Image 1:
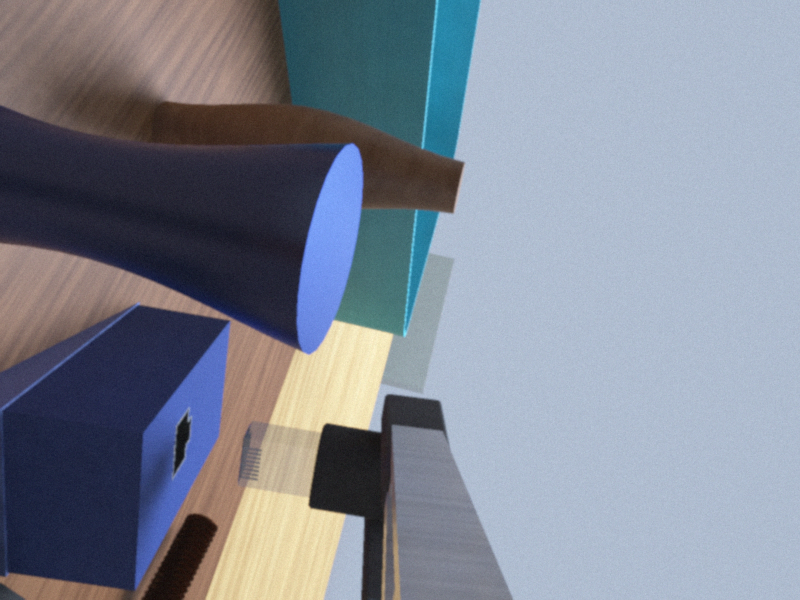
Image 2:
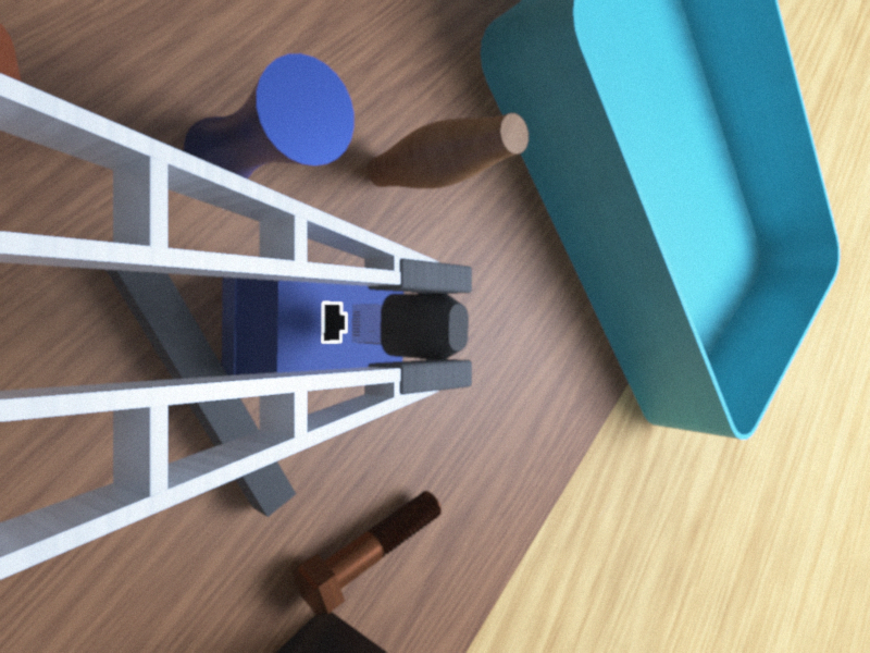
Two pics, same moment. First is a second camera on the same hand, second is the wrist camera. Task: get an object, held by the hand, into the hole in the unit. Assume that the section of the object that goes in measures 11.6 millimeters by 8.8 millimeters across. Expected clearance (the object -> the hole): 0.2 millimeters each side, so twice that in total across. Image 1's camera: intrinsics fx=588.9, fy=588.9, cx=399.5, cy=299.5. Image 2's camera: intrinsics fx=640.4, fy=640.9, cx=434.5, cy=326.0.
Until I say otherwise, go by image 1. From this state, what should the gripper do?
It's lined up and straight, so guide it straight in.
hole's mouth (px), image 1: (180, 442)
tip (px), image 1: (244, 452)
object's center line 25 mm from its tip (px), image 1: (363, 472)
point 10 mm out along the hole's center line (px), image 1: (229, 450)
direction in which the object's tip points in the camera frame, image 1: [-0.98, -0.18, -0.05]
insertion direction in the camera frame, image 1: [-0.98, -0.17, -0.06]
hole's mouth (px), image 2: (332, 322)
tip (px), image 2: (359, 323)
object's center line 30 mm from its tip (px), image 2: (432, 326)
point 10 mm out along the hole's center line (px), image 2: (352, 323)
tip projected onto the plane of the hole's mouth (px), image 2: (332, 322)
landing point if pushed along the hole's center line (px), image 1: (180, 442)
